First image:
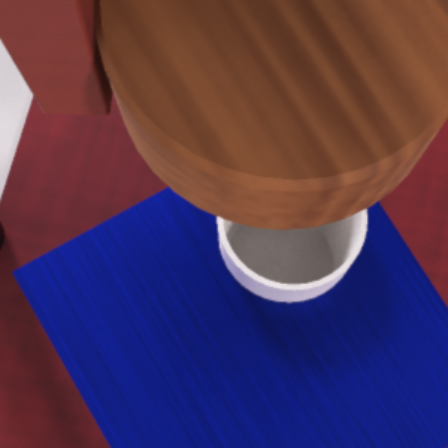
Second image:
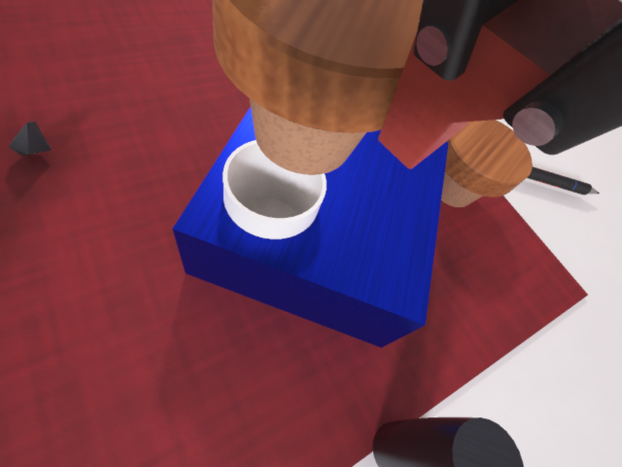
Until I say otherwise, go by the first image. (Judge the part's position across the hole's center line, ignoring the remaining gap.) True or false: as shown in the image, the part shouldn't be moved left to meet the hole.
True

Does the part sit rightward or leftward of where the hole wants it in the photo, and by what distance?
Leftward, 7.4 mm
